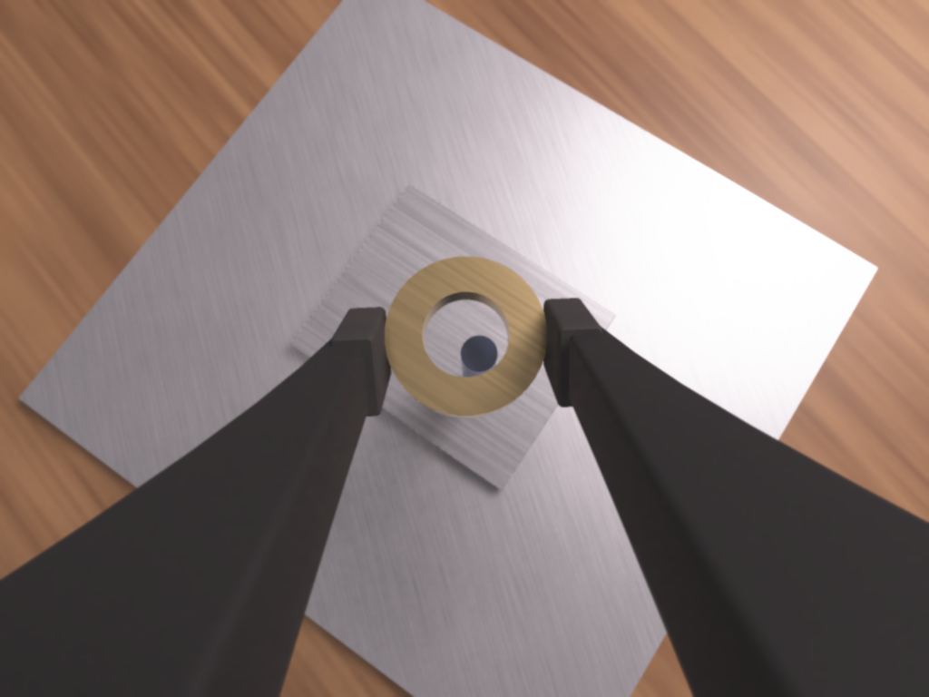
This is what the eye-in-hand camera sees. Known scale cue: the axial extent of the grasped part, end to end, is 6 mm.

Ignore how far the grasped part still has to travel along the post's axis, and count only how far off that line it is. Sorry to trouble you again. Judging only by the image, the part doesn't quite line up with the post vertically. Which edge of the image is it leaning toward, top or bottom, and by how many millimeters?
Top, 1 mm
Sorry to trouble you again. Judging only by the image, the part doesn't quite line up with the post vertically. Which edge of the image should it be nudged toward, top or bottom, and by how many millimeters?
Bottom, 1 mm
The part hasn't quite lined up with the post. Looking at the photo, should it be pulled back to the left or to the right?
It should be pulled back to the right.
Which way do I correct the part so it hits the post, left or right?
right
